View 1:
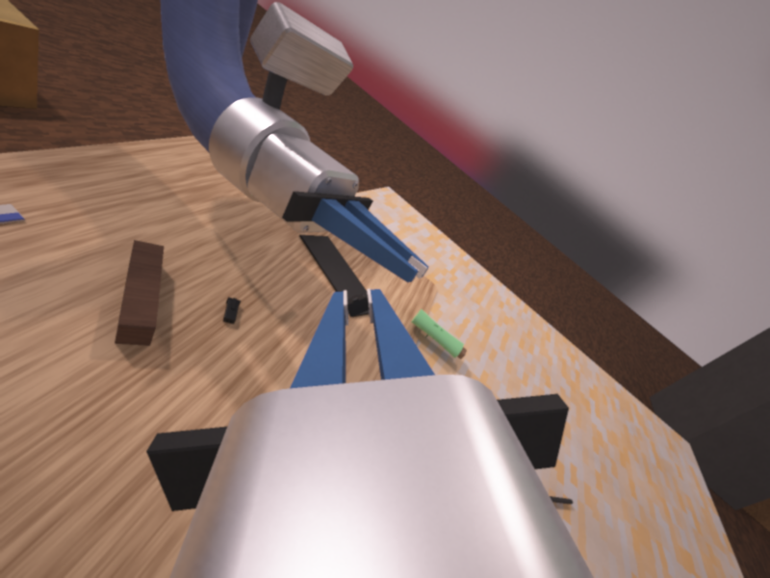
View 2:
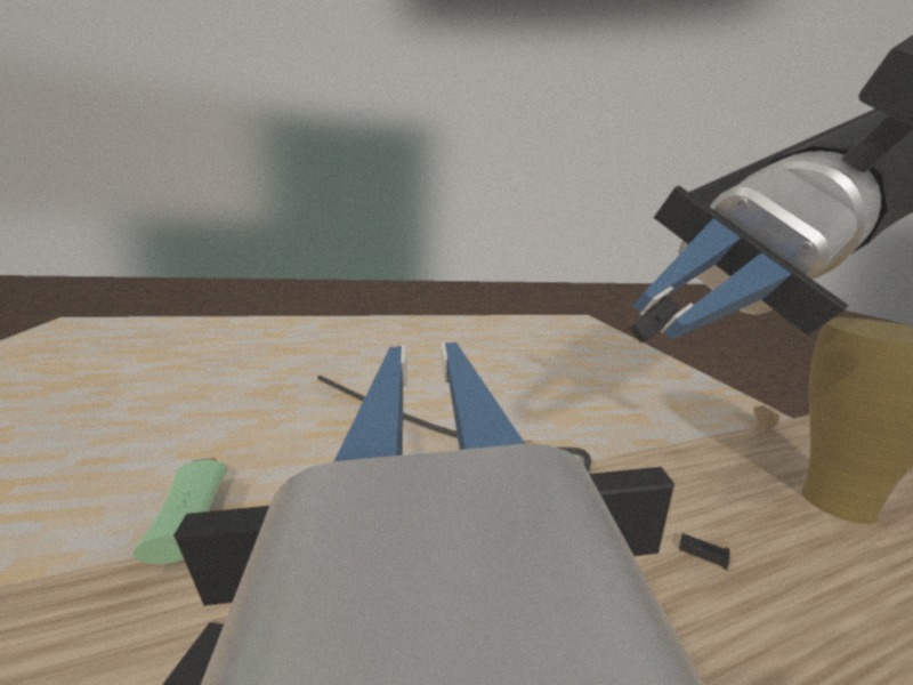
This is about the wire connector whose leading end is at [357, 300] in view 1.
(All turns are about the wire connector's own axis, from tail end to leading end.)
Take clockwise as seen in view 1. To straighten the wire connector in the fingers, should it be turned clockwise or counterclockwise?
clockwise

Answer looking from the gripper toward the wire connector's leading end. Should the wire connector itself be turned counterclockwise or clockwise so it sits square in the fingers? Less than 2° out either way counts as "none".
clockwise

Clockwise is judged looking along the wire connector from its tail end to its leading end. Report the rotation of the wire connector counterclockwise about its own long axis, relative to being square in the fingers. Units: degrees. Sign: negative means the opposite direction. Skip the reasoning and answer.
18
